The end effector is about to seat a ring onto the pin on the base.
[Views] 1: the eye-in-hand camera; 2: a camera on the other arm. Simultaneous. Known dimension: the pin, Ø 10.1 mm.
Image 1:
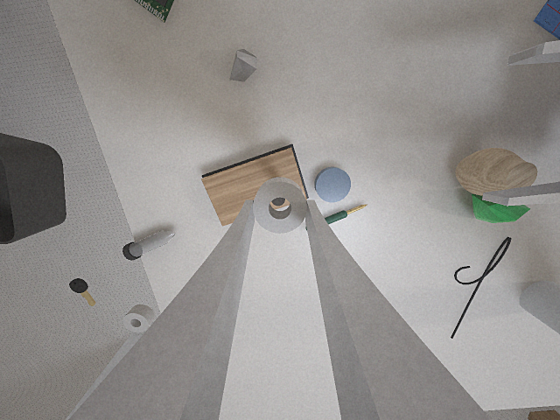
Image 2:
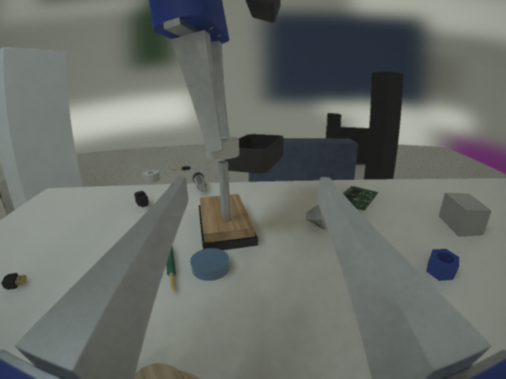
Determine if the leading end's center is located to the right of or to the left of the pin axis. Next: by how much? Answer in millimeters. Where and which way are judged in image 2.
right, 0.3 mm
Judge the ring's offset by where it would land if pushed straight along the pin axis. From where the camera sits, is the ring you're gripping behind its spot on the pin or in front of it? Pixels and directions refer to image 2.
In front
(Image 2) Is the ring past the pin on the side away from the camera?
No
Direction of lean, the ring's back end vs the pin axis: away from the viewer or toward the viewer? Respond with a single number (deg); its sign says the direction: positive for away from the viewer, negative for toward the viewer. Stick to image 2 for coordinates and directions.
0
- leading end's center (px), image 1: [280, 201]
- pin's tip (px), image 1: [278, 199]
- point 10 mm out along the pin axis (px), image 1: [278, 203]
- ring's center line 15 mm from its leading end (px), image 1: [279, 208]
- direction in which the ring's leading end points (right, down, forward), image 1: [0.00, -0.32, 0.95]
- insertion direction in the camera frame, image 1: [0.00, -0.31, 0.95]
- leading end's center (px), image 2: [222, 155]
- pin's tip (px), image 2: [222, 162]
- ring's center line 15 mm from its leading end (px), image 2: [222, 140]
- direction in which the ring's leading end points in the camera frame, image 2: [0.02, 0.93, 0.37]
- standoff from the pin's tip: 7.3 mm
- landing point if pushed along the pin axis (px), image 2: [223, 162]
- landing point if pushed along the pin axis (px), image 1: [280, 198]
